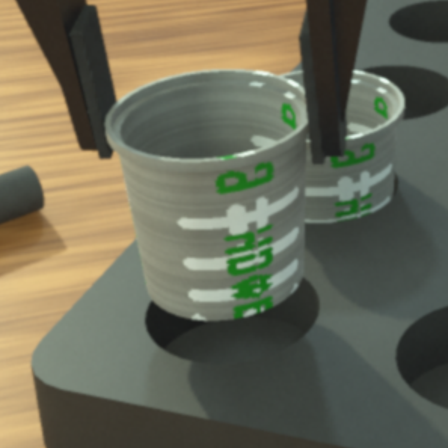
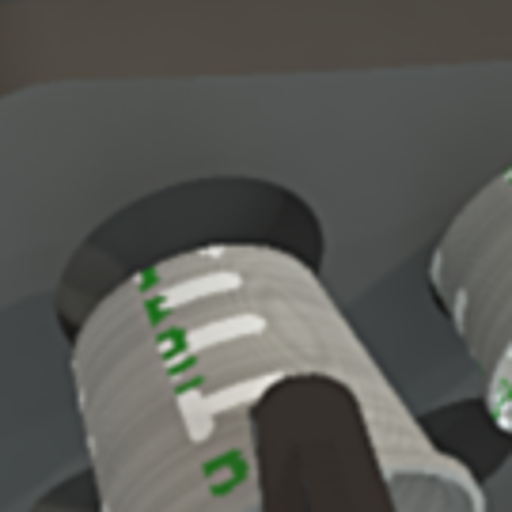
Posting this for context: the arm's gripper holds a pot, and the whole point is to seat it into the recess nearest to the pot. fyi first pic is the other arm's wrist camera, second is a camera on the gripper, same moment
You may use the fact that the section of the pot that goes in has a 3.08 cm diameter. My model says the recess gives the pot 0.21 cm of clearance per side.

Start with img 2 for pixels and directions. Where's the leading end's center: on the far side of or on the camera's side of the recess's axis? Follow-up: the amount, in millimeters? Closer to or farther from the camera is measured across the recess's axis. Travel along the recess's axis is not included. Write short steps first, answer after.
Img 2: leading end at [200, 340], recess at [193, 282]
Img 1: leading end at [225, 273], recess at [233, 309]
Let g be the gap along the axis, d the offset away from img 2's camera, and s the offset to the right in img 2
s ≈ -1.9 mm
In img 2 it looks 6.9 mm out along the axis: 0.75 g + 0.66 d + 0.01 s = 6.9
In img 1 it looks -0.9 mm across the axis (right is positive): 1.0 d + 0.03 s = -0.9
Solving: g = 10.0 mm, d = -0.8 mm
Final answer: camera's side, 0.8 mm
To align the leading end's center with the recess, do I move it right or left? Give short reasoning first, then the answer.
Leading end at [200, 340], recess at [193, 282]
Gap along the axis ≈ 10.0 mm
Pushed straight in, it lands at [177, 284]
Its miss has a component of 15.5 px left
Scale that way ≈ 8.0 px/mm
Offset = 15.5 / 8.0 = 1.9 mm
Final answer: right
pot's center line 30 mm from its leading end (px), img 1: [213, 138]
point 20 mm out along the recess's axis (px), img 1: [226, 224]
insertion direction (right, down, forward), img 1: [0.01, 0.91, 0.41]
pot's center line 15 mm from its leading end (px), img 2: [241, 434]
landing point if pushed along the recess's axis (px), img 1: [229, 315]
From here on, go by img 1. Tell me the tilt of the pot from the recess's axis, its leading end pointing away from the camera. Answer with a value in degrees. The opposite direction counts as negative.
0
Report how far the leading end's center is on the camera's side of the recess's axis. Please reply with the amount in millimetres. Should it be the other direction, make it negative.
1.9
